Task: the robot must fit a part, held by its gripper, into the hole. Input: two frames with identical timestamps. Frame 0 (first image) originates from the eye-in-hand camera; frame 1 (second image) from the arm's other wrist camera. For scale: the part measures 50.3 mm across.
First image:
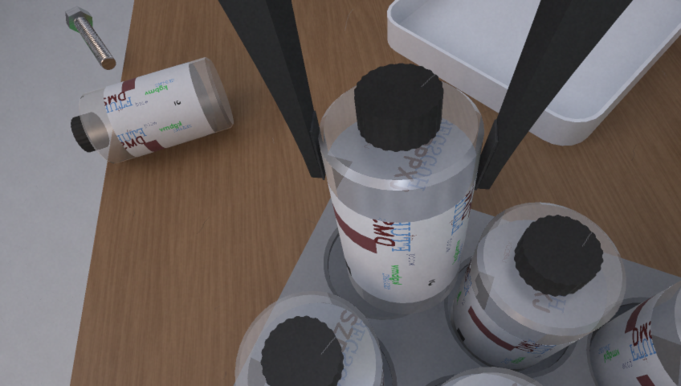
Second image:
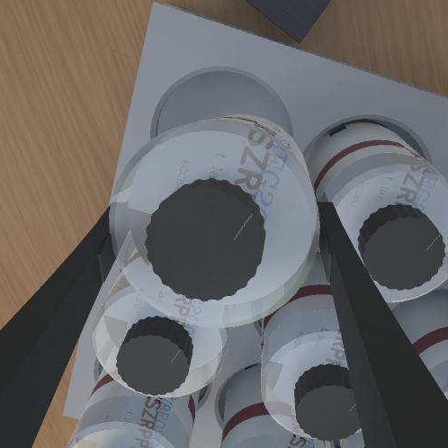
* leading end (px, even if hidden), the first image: (402, 263)
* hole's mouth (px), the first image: (382, 259)
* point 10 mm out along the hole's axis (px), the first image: (381, 252)
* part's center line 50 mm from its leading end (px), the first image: (400, 196)
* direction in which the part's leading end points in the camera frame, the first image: [0.12, 0.62, 0.78]
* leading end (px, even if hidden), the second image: (243, 178)
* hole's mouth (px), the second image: (221, 140)
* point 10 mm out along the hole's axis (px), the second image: (219, 146)
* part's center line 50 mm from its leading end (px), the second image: (229, 202)
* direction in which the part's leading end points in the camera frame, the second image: [0.06, -0.23, 0.97]
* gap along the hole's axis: 23.2 mm
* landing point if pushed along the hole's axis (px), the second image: (245, 163)
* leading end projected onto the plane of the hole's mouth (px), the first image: (401, 280)
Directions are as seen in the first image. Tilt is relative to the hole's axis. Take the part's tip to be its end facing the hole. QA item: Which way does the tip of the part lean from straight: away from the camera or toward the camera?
The tip leans 8° toward the camera.
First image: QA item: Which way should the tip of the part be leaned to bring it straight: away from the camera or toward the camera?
The tip should be leaned 8° away from the camera.
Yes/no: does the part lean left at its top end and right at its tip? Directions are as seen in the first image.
yes
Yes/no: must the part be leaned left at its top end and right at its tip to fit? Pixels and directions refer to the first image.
no
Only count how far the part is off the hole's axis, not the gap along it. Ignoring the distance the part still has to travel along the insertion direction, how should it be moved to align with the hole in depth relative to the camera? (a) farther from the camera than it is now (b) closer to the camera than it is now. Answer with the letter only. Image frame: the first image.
a
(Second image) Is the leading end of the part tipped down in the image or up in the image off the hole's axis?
down
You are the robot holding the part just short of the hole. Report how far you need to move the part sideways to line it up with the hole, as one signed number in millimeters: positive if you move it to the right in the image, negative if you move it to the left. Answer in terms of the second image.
-10.3 mm
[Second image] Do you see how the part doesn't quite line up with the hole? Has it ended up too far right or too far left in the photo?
It's ended up too far right.
